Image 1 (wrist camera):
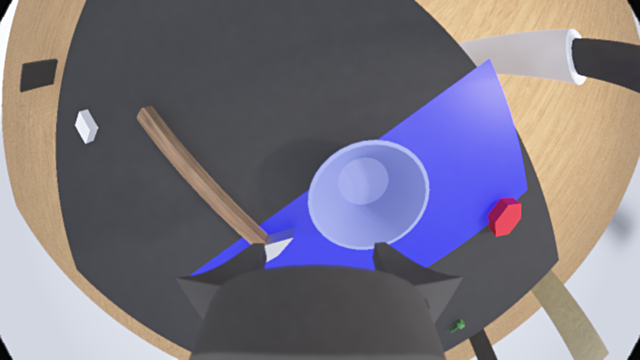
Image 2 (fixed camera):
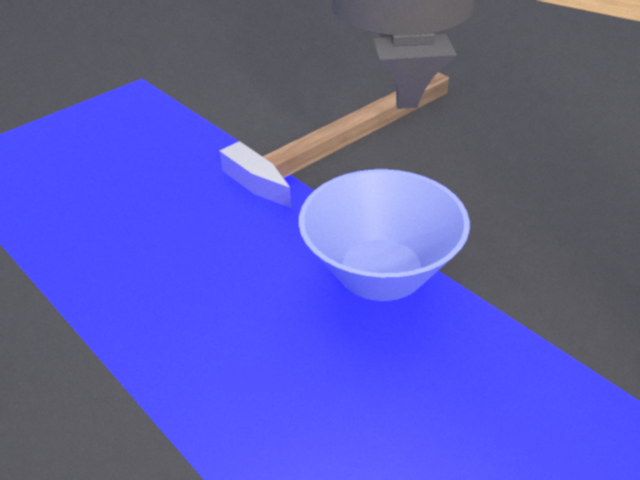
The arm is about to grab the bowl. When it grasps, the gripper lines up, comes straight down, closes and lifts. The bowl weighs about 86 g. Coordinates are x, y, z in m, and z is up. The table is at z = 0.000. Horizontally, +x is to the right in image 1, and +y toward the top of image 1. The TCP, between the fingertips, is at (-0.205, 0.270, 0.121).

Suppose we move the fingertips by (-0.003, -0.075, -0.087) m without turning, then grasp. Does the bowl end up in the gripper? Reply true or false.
false

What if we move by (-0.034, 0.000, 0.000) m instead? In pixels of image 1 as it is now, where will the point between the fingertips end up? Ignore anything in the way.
(258, 249)

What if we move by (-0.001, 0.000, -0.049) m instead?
(317, 206)
